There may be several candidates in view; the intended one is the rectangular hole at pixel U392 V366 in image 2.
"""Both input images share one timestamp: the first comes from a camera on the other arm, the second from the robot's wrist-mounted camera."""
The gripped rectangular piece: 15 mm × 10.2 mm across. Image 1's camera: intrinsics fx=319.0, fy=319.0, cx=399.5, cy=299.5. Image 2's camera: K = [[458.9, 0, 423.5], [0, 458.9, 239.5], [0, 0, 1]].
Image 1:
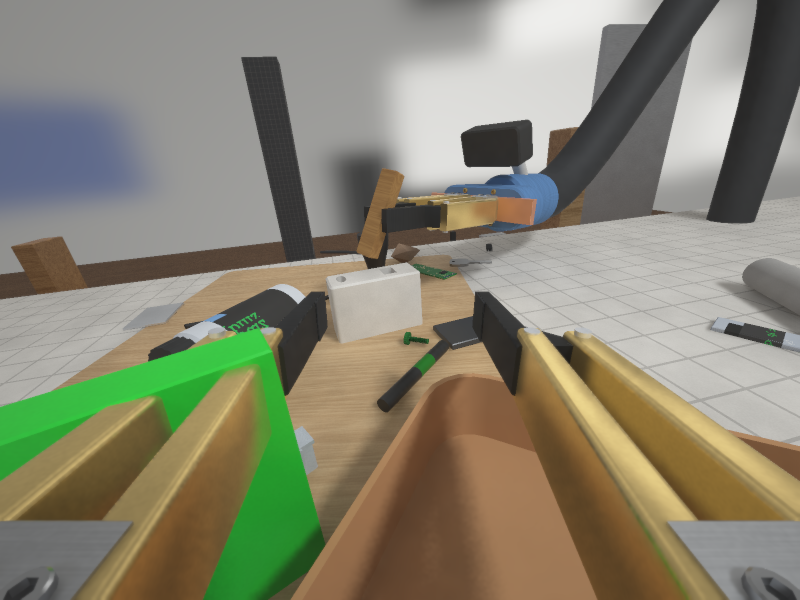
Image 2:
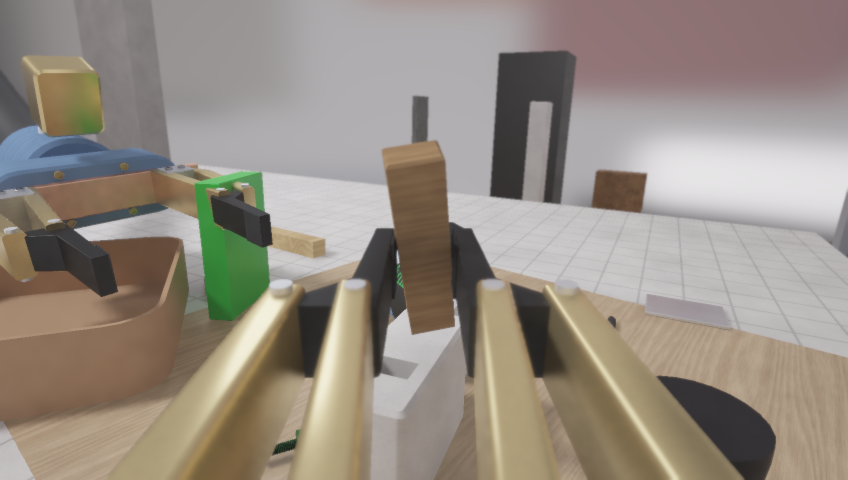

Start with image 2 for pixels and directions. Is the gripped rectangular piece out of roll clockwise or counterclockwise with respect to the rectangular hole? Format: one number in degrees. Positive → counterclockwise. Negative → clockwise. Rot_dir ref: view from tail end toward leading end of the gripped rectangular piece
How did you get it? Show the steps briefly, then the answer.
Across its leading end, its midline runs from (412, 324) to (449, 317)
Matched to the rectangular hole, that would run from (413, 316) to (449, 325)
So it's rolled about 30° counterclockwise
Answer: 30
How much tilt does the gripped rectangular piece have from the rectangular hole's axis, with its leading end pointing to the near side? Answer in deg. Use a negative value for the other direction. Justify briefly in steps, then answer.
If it were straight, the gripped rectangular piece would be seen about 64° from end-on
It's seen about 39° from end-on
Its tail end leans 64 - 39 = 25° to the near side, so its leading end points to the far side
Answer: -25
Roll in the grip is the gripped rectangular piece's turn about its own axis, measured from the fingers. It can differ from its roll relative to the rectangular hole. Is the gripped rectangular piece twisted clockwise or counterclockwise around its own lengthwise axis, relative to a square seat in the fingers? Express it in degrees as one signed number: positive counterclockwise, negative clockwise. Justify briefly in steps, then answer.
Across its leading end, its midline runs from (412, 324) to (449, 317)
Square in the fingers, that would run from (411, 321) to (450, 319)
So it's rolled about 10° counterclockwise
Answer: 10
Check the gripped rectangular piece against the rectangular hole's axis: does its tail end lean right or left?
Left
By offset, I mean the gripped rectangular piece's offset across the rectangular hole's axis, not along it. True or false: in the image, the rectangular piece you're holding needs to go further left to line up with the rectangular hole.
True
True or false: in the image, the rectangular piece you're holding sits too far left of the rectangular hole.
False
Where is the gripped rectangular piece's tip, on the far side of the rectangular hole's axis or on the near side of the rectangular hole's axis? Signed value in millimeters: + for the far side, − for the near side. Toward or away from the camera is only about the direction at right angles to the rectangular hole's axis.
9.6
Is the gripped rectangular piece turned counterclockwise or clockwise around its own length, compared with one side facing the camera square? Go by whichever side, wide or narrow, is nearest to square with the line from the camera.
Counterclockwise
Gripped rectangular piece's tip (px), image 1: (366, 256)
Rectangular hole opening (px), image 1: (387, 270)
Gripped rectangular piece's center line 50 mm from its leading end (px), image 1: (386, 193)
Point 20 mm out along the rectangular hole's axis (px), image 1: (385, 246)
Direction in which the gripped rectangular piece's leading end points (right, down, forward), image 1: [-0.32, 0.93, 0.20]
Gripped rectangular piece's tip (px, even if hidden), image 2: (430, 320)
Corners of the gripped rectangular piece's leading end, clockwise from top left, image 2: (410, 315), (447, 308), (452, 326), (414, 334)
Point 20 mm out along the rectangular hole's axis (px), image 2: (392, 311)
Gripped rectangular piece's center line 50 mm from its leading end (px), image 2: (418, 205)
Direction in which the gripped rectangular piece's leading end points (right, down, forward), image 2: [0.08, 0.75, 0.65]
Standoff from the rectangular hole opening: 12.3 mm
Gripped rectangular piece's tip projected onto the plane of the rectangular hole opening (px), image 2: (429, 352)
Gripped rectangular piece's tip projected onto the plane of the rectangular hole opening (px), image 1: (368, 270)
